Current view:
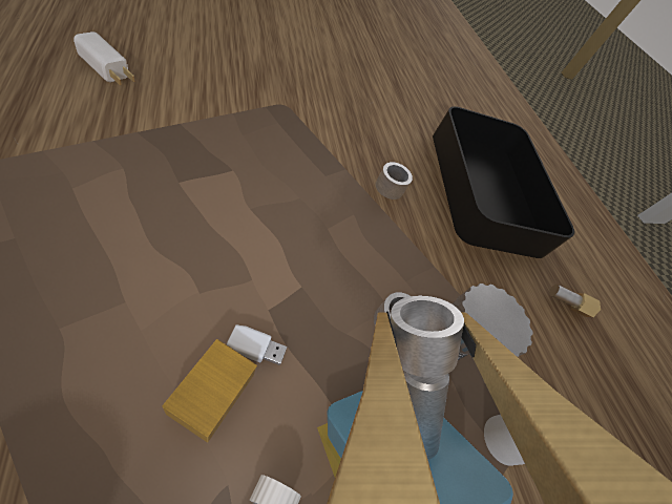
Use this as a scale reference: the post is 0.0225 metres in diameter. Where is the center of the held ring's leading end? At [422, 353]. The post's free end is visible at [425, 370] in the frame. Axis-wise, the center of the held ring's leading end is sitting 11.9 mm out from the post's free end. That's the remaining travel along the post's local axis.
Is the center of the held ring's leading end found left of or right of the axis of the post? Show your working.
Leading end at [422, 353], post at [425, 370]
Gap along the axis ≈ 11.9 mm
Pushed straight on, it lands at [420, 373]
Its miss has a component of 5.0 px left
Scale that way ≈ 2.19 px/mm
Offset = 5.0 / 2.19 = 2.3 mm
=> left
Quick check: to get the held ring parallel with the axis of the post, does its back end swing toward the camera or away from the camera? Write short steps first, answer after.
If it were straight, the held ring would be seen about 53° from end-on
It's seen about 50° from end-on
Its back end leans 53 - 50 = 3° toward the camera, so its leading end points away from the camera
=> away
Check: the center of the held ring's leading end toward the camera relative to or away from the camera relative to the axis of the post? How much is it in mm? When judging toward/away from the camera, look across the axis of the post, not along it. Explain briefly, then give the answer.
Leading end at [422, 353], post at [425, 370]
Gap along the axis ≈ 11.9 mm
Pushed straight on, it lands at [420, 373]
Its miss has a component of 4.3 px toward the camera
Scale that way ≈ 1.4 px/mm
Offset = 4.3 / 1.4 = 3.1 mm
=> toward, 3.1 mm
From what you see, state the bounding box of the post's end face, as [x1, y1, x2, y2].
[406, 357, 445, 384]
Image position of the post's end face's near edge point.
[424, 383]
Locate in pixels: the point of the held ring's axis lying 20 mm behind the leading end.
[426, 317]
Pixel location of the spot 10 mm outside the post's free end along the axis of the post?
[427, 353]
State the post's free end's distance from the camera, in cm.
18.5 cm
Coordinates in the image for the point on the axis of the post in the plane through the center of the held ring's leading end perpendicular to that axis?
[428, 349]
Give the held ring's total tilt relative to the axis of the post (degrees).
3°
